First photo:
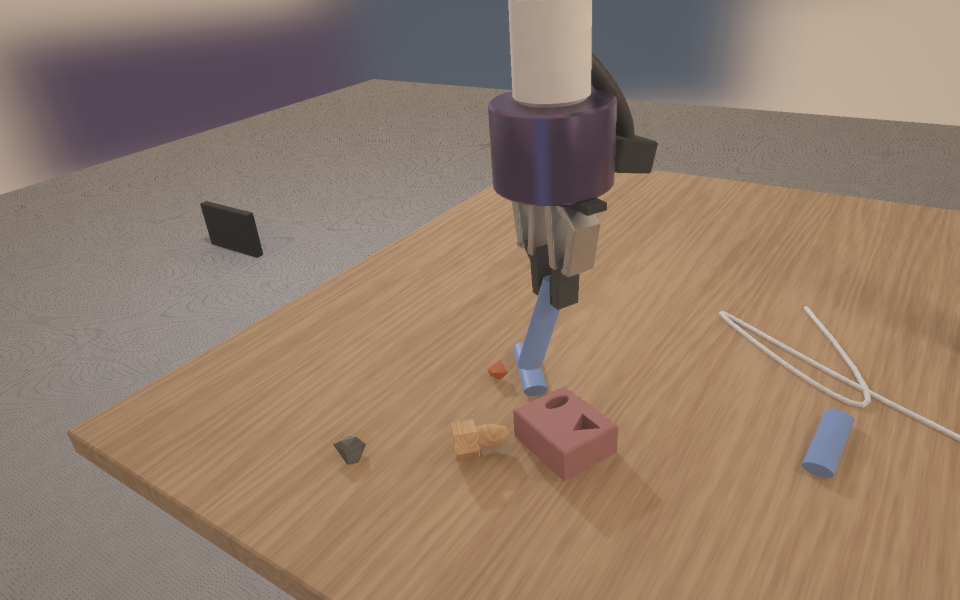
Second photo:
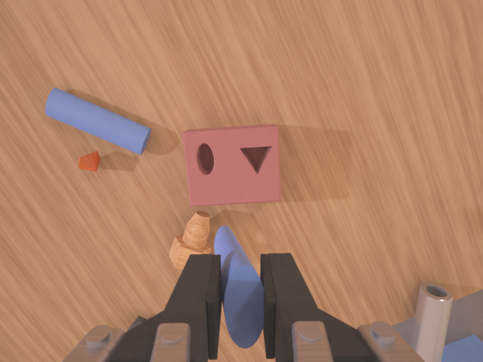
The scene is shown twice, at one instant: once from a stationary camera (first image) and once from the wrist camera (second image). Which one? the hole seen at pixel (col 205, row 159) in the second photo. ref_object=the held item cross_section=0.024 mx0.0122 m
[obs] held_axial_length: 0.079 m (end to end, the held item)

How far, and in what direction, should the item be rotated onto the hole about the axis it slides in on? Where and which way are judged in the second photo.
3 degrees counterclockwise

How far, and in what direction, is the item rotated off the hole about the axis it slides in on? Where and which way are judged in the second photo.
3 degrees clockwise

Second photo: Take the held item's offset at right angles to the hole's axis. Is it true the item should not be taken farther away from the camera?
Yes

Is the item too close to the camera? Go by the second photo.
No.

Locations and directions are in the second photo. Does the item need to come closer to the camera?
Yes.

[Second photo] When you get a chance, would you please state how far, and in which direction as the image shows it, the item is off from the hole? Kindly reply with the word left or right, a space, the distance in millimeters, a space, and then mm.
right 27.0 mm

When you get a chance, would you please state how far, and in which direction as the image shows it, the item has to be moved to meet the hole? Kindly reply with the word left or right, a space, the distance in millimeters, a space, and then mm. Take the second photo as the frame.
left 27.0 mm

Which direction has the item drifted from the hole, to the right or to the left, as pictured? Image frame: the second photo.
It has drifted to the right.

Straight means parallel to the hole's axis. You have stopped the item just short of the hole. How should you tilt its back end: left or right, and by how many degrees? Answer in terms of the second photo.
Left, 3°

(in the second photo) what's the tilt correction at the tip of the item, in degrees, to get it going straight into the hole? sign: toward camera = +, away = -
+17°

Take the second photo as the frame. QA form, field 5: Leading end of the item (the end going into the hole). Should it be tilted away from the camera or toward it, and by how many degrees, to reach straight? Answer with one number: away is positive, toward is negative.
-17°

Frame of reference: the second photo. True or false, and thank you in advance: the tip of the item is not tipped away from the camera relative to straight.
False
